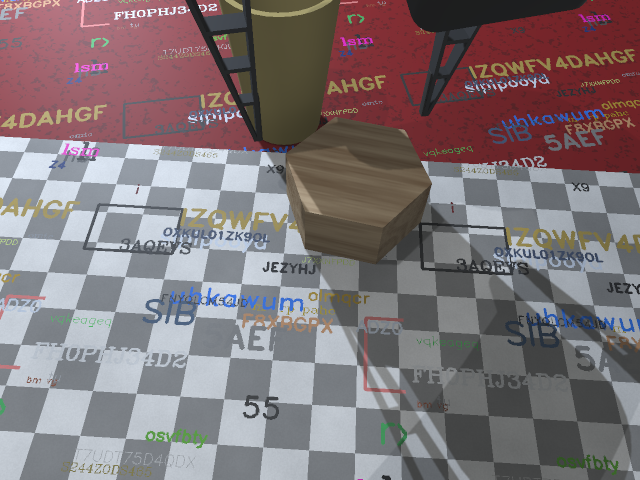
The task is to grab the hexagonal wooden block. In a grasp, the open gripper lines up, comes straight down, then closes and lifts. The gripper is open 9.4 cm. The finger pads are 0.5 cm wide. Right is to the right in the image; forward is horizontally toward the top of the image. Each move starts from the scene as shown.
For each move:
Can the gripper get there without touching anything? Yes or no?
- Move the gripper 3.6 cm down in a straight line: Yes
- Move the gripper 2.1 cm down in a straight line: Yes
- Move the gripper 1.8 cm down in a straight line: Yes
